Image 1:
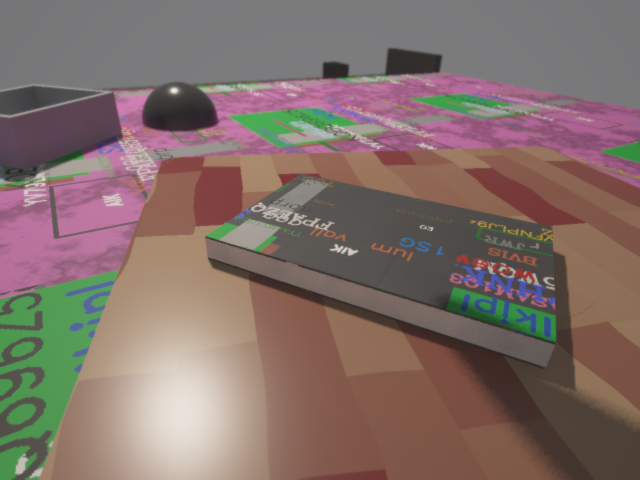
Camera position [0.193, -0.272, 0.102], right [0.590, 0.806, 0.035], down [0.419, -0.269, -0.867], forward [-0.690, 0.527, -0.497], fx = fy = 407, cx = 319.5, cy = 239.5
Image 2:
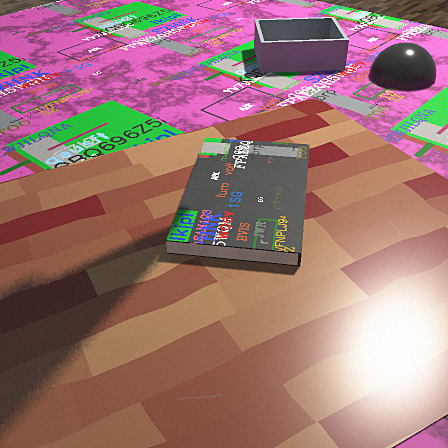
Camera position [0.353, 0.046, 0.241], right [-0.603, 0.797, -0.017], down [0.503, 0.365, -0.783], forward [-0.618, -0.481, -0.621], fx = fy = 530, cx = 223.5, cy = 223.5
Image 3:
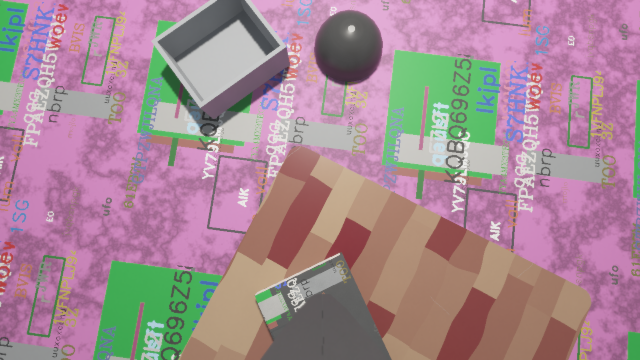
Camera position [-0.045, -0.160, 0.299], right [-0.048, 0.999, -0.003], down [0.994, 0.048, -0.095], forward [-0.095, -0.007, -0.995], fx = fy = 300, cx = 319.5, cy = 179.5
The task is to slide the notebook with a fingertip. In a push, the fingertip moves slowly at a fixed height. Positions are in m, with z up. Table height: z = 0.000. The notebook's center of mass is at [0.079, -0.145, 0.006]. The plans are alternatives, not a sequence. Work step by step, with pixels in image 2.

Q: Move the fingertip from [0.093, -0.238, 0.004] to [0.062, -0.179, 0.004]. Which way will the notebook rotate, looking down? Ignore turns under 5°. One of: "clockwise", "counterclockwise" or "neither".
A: Center of mass: [246, 193]
Path: [145, 165] to [223, 170]
Looking along the push, its line passes 0.031 m left of the center of mass.
Pushing on the left turns it clockwise.
Answer: clockwise

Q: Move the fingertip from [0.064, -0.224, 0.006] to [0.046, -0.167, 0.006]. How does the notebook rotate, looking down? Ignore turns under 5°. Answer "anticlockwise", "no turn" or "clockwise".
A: Center of mass: [246, 193]
Path: [180, 153] to [246, 165]
Looking along the push, its line passes 0.037 m left of the center of mass.
Pushing on the left turns it clockwise.
Answer: clockwise
